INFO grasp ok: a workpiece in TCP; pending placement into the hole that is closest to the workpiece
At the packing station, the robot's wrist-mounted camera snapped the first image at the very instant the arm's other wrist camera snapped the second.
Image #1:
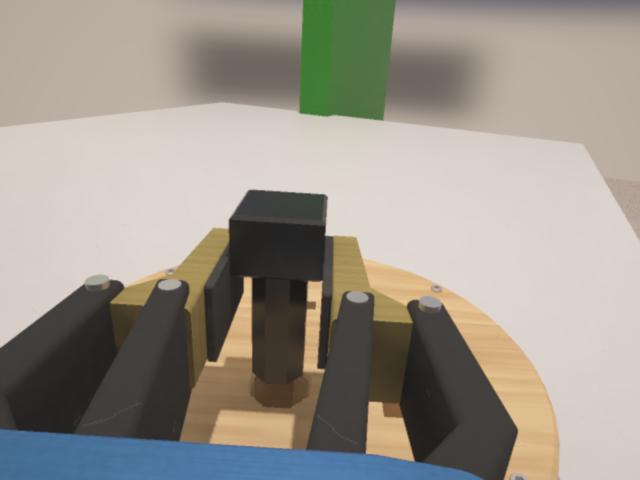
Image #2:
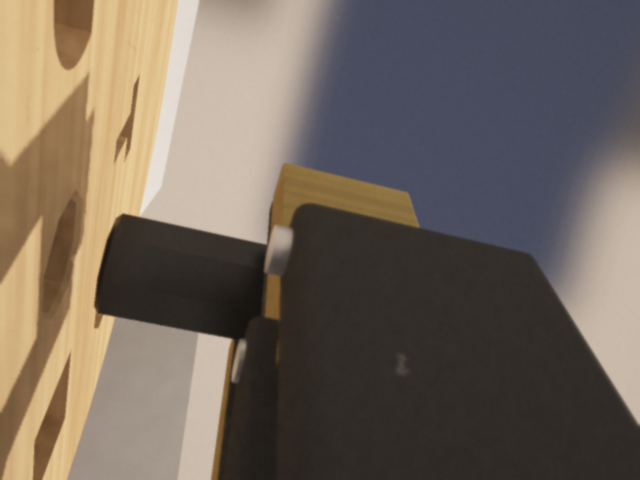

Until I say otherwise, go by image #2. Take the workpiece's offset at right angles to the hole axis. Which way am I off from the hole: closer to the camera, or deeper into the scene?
Closer to the camera.
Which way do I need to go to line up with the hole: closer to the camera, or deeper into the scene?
Deeper into the scene.
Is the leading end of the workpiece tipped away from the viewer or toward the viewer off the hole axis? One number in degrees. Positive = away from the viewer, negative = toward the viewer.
0
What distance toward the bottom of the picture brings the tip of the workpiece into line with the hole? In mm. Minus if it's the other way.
0.1
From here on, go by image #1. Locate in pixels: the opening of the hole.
(279, 384)
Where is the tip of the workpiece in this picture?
(278, 369)
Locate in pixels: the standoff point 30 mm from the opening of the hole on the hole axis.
(281, 305)
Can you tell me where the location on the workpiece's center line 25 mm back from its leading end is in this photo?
(280, 300)
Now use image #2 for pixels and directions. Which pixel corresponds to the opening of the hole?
(63, 255)
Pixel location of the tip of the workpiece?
(106, 263)
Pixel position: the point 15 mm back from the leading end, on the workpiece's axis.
(200, 282)
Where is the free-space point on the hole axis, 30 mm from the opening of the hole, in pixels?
(250, 293)
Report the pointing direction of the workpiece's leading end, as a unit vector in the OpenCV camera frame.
[-0.96, -0.21, -0.18]
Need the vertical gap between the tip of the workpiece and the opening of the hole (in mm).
6.7 mm
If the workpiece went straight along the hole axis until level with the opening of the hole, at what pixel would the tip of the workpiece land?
(63, 254)
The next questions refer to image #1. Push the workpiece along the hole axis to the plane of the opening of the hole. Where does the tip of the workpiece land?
(278, 385)
